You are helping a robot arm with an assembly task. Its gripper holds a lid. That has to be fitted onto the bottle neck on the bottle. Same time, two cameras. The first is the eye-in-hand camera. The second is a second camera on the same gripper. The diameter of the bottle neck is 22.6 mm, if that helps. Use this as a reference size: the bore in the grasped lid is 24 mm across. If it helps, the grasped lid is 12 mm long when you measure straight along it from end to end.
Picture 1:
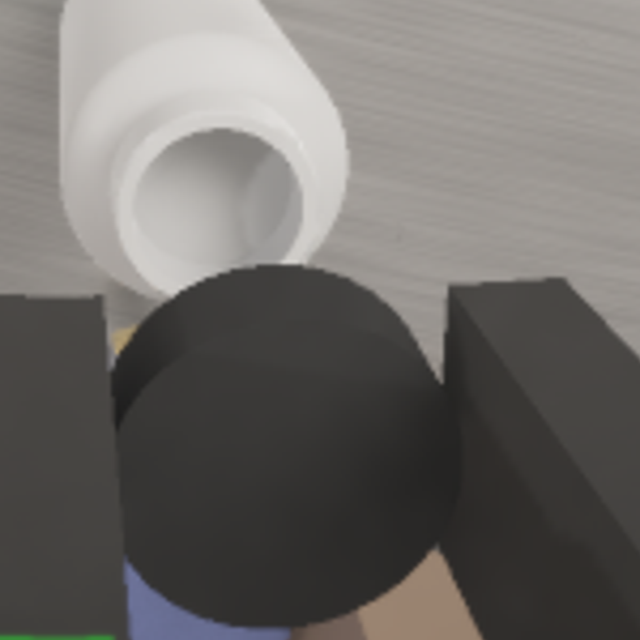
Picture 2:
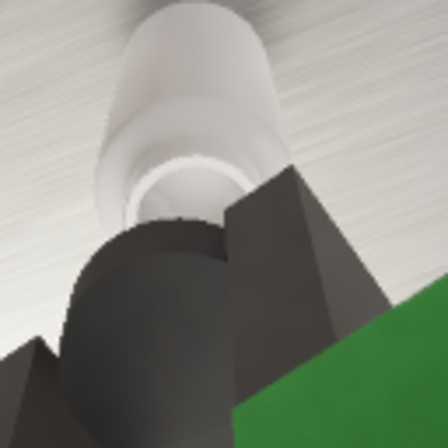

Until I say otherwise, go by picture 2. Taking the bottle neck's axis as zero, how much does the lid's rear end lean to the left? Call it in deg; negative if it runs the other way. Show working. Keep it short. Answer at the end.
Leading end at [178, 322]
10 mm back along its center line: [176, 357]
If it were straight, that would be at [177, 357]
The difference has a component of 0.5 px to the left
At about 8.8 px/mm, that's 0.5 / 8.8 = 0.1 mm
Its rear end leans asin(0.1 / 10) = 1° that way, so its leading end points to the right
=> 1
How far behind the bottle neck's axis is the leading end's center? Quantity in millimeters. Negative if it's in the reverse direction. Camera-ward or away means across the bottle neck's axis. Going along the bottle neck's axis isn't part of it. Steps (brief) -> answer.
Picture 2: leading end at [178, 322], bottle neck at [195, 224]
Picture 1: leading end at [267, 414], bottle neck at [218, 211]
Let g be the gap along the axis, d the offset away from picture 2's camera, and s the offset to the right in picture 2
s ≈ -2.1 mm
In picture 2 it looks 11.8 mm out along the axis: 0.34 g + 0.94 d + 0.02 s = 11.8
In picture 1 it looks 17.3 mm out along the axis: 0.31 g - 0.55 d - 0.77 s = 17.3
Solving: g = 44.4 mm, d = -3.5 mm
=> -3.5
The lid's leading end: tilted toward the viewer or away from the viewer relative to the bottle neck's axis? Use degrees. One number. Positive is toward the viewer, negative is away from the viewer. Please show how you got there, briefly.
If it were straight, the lid would be seen about 24° from end-on
It's seen about 23° from end-on
Its rear end leans 24 - 23 = 1° toward the viewer, so its leading end points away from the viewer
=> -1
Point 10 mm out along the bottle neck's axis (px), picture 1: [227, 240]
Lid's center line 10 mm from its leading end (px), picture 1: [283, 469]
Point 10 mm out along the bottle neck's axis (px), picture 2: [195, 247]
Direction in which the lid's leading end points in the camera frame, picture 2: [0.08, -0.33, 0.94]
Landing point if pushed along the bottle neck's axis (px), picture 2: [181, 203]
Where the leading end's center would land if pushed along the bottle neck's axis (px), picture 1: [215, 245]
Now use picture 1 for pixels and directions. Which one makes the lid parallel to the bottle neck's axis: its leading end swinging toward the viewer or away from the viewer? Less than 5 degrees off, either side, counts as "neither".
neither
